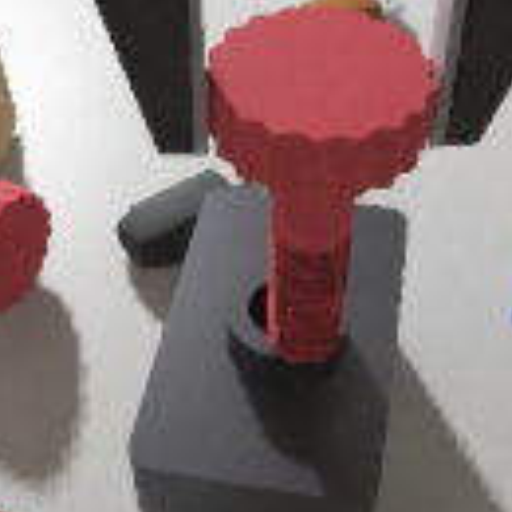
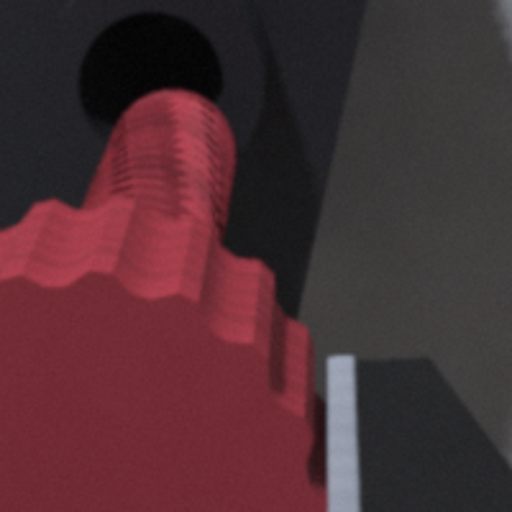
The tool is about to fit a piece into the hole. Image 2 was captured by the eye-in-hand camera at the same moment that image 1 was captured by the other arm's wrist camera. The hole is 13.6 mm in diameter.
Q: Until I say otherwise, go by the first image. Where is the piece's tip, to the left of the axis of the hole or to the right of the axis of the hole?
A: right
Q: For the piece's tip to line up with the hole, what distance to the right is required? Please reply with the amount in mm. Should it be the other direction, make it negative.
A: -2.8
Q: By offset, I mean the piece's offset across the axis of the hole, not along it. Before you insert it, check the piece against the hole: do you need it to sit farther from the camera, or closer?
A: Farther
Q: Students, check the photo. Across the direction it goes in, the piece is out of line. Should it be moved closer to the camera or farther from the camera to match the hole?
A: Farther
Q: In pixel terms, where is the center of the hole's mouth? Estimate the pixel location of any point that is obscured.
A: (288, 307)
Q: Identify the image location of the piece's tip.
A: (304, 335)
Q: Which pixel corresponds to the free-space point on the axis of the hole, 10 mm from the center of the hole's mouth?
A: (290, 266)
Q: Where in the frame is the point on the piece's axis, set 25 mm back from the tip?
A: (311, 226)
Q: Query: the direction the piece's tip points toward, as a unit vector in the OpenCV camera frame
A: [0.01, 0.67, 0.74]
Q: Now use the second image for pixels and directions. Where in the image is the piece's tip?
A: (173, 151)
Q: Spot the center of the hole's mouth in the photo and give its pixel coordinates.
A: (150, 84)
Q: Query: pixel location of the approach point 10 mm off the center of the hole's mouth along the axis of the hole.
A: (136, 124)
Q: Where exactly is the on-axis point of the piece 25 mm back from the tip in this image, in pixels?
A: (136, 284)
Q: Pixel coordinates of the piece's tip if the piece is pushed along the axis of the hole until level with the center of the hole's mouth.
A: (173, 150)
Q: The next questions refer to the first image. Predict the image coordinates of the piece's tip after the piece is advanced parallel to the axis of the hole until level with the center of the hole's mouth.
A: (304, 336)
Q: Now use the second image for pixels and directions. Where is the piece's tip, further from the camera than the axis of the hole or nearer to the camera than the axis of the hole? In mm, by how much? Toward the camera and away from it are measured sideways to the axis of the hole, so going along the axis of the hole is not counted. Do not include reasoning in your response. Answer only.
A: further, 5.3 mm
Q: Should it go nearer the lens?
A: Yes
